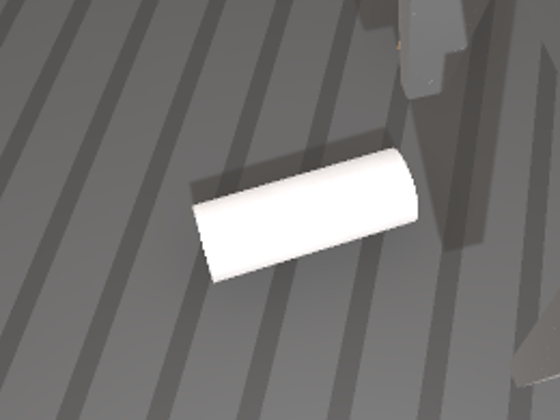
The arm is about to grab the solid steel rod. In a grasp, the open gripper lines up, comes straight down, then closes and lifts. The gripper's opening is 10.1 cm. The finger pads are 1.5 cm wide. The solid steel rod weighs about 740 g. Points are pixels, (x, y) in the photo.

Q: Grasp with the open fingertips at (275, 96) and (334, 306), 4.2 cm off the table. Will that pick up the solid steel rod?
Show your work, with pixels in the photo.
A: Way in: clear.
Between the pads: nothing. They close 0.7 cm short of it.
Answer: No
